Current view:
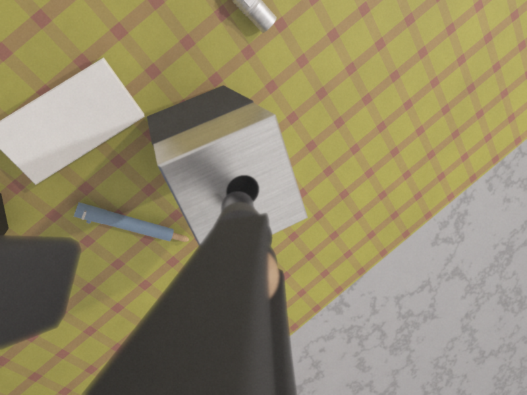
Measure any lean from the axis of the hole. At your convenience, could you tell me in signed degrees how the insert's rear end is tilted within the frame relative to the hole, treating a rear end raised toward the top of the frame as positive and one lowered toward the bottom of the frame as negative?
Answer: +5.5°

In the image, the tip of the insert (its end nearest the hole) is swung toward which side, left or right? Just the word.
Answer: right

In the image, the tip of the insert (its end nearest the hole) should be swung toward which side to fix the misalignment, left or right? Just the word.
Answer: left

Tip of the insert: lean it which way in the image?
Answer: Left

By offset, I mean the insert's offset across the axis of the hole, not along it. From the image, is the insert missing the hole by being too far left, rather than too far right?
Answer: Yes

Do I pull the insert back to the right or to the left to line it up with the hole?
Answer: right

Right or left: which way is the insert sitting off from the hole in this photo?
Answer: left

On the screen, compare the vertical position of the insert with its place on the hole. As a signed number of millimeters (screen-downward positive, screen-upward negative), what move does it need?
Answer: -2.7 mm

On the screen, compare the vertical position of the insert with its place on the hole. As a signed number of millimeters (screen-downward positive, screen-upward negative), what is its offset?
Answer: +2.7 mm
